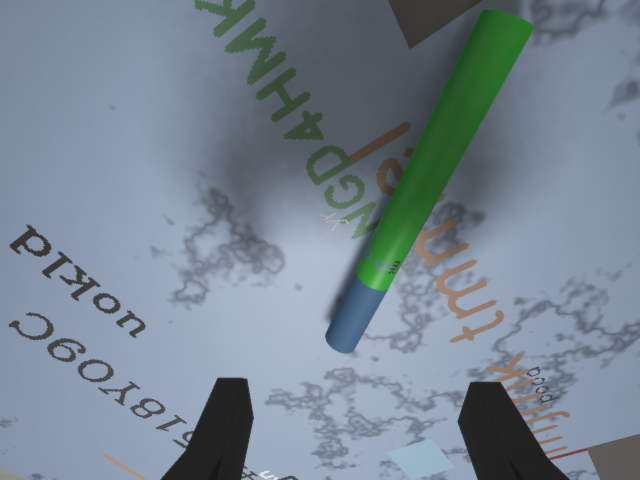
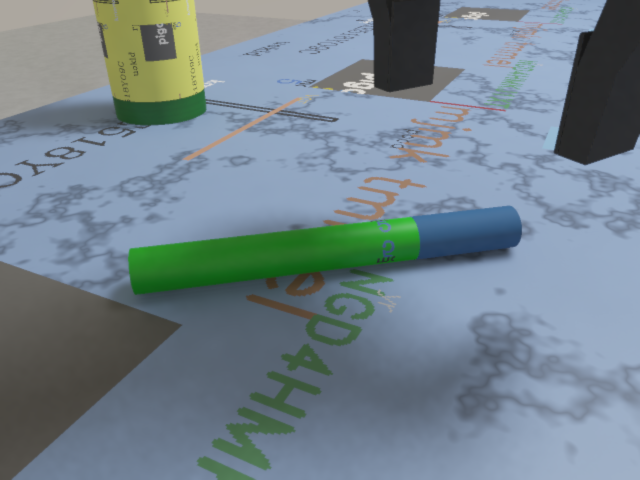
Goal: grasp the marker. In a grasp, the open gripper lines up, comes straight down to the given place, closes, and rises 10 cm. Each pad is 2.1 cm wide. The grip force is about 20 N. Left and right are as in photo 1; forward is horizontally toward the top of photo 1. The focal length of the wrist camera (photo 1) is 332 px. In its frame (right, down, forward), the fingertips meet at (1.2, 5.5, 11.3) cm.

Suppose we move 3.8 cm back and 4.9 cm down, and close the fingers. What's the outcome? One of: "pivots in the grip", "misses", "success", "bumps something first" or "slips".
misses
